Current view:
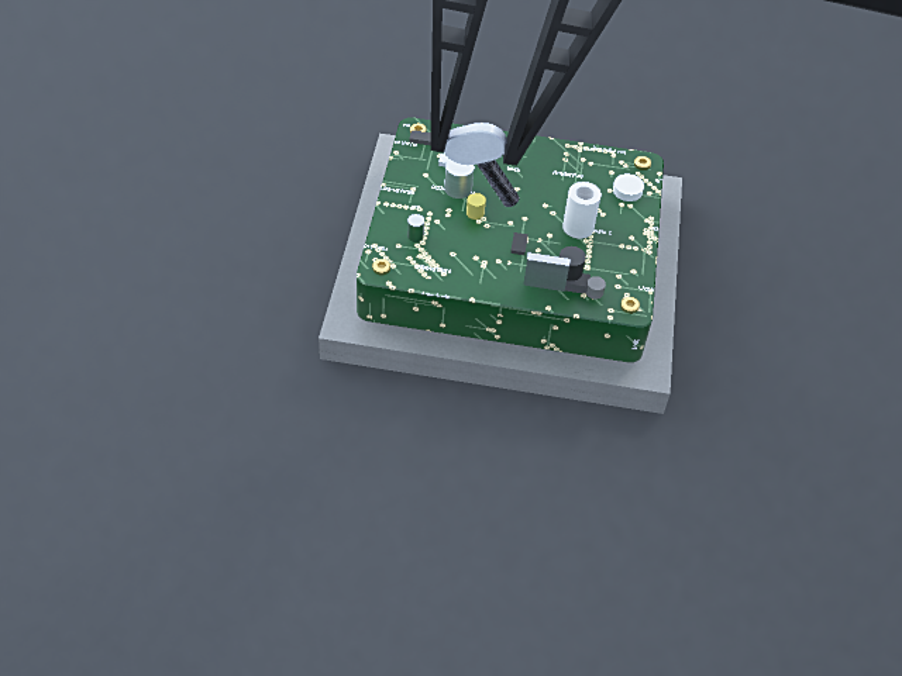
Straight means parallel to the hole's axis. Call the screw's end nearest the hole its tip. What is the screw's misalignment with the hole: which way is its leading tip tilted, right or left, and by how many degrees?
Right, 28 degrees
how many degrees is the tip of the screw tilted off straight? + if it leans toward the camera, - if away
-8°
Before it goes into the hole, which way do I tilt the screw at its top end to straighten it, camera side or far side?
Far side
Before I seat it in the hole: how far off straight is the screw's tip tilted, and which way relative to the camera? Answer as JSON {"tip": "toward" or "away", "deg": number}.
{"tip": "away", "deg": 8}
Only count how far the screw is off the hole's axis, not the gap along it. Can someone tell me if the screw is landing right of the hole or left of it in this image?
It's landing left of it.
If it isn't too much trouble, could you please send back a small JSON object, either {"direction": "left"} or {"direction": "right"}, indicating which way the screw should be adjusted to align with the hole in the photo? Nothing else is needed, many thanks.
{"direction": "right"}
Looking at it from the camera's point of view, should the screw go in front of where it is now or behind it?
behind
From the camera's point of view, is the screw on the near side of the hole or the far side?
The near side.
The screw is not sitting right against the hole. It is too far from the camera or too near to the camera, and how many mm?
Too near to the camera, by 13.3 mm.
